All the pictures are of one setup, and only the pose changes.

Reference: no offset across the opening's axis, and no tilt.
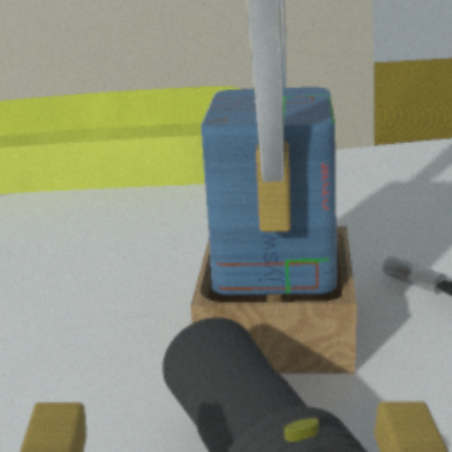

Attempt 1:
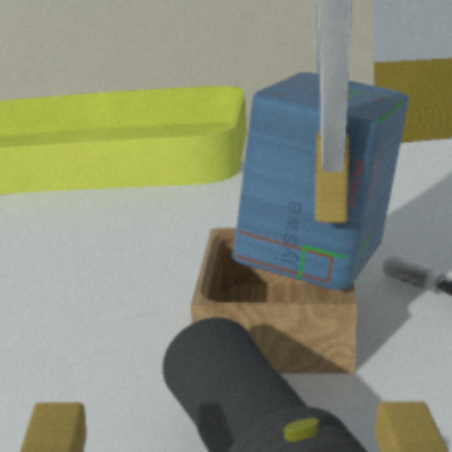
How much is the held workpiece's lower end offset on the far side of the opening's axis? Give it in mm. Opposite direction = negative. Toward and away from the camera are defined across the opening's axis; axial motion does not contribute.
0
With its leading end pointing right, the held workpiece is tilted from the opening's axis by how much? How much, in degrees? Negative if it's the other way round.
-10

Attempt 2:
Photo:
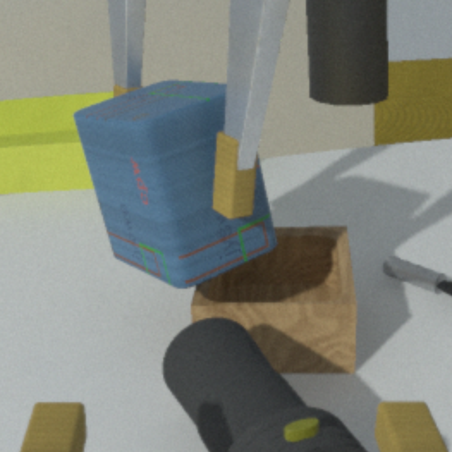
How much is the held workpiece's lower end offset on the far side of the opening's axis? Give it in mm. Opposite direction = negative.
+2
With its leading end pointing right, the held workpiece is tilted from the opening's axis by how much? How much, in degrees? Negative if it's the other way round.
+9

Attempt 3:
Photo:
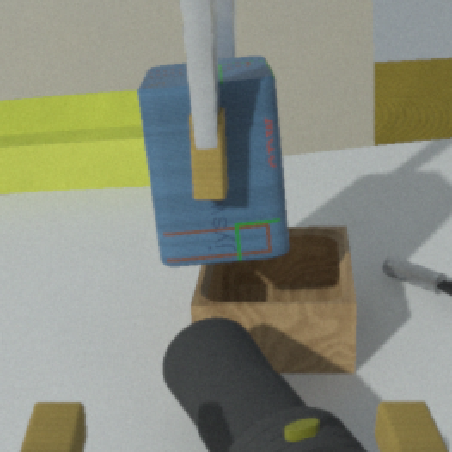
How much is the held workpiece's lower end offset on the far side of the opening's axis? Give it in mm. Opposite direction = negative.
-5
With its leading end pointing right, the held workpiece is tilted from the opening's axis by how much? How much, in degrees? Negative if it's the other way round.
+2

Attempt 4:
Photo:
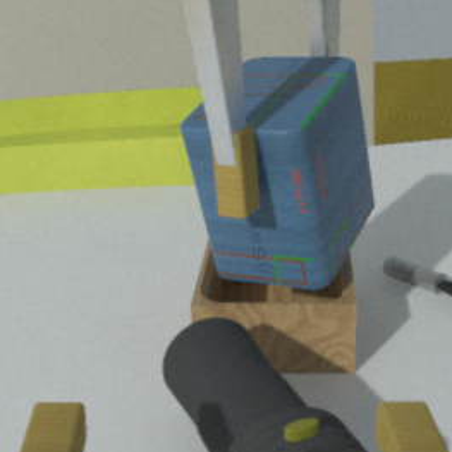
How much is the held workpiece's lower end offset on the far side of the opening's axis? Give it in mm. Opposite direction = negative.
-2
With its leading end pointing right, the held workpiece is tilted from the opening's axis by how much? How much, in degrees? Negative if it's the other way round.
+8

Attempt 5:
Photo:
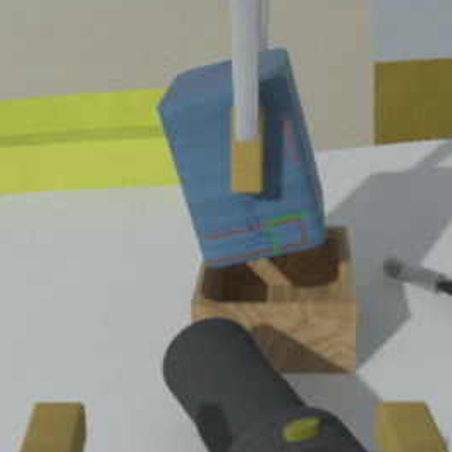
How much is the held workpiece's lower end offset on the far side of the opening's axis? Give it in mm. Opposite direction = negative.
+3
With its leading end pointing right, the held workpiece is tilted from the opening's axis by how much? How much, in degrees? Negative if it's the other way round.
+12

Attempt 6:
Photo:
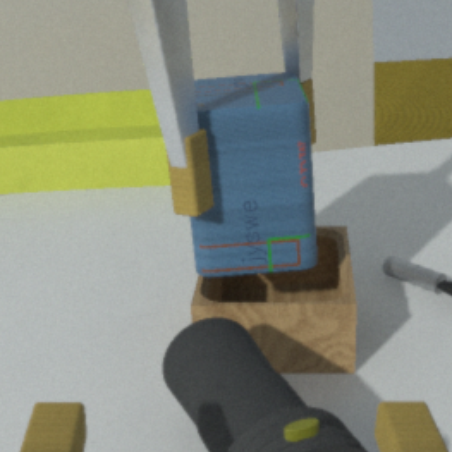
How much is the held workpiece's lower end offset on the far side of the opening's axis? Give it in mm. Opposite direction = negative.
+7
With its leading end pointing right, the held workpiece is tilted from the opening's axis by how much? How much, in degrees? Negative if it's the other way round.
+2

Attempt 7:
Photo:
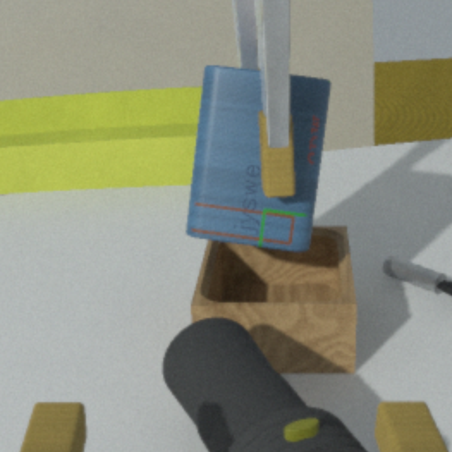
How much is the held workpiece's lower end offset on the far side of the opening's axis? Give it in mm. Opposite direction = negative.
+4
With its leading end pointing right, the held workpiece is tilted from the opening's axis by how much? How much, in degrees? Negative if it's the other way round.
-10
